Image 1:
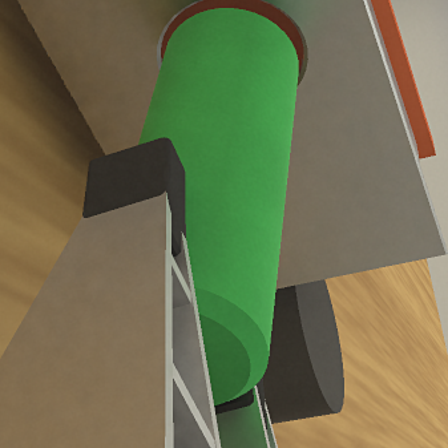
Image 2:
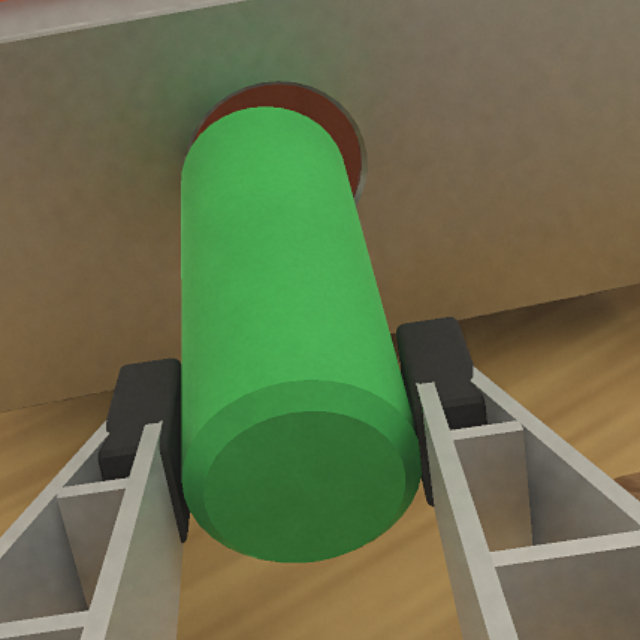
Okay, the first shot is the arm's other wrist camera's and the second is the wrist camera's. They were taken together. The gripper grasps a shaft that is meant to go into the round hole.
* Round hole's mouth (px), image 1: (231, 58)
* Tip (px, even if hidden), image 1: (232, 59)
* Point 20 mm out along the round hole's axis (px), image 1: (229, 131)
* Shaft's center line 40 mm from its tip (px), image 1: (201, 216)
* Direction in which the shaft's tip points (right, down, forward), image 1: [0.15, -0.60, 0.79]
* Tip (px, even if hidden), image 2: (263, 177)
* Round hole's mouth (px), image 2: (276, 171)
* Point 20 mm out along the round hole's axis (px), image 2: (295, 228)
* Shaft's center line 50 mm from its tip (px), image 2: (292, 390)
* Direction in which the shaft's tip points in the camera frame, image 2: [-0.11, -0.55, 0.83]
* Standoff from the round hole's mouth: 3.5 mm
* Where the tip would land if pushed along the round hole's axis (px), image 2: (260, 168)
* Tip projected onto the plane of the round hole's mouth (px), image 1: (232, 47)
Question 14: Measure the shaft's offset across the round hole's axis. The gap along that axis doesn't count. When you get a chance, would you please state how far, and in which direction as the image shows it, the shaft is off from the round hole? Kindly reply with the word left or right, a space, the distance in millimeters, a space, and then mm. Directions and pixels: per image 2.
left 2.1 mm
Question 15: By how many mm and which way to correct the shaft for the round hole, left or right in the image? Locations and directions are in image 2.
2.1 mm right
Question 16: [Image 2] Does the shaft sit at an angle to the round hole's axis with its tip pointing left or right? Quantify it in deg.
Right, 4.2°
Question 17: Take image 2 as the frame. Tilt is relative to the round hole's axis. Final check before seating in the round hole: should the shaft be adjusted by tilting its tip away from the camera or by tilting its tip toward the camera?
It should be adjusted by tilting its tip 3.7° away from the camera.
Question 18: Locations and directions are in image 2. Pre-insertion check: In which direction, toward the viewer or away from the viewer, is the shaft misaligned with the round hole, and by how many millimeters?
Toward the viewer, 1.2 mm
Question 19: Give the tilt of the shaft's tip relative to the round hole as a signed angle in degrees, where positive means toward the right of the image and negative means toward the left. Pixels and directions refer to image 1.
+5.2°
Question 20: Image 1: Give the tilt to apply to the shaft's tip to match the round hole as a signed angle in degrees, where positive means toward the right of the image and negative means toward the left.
-5.2°
